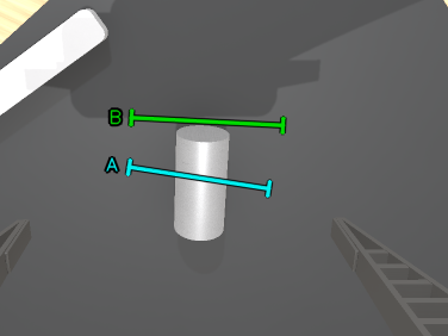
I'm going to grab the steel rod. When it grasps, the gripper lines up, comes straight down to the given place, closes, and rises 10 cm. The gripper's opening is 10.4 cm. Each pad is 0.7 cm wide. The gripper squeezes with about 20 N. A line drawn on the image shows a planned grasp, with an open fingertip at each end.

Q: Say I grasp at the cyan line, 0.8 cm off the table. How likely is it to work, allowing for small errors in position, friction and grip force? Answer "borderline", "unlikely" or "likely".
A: likely
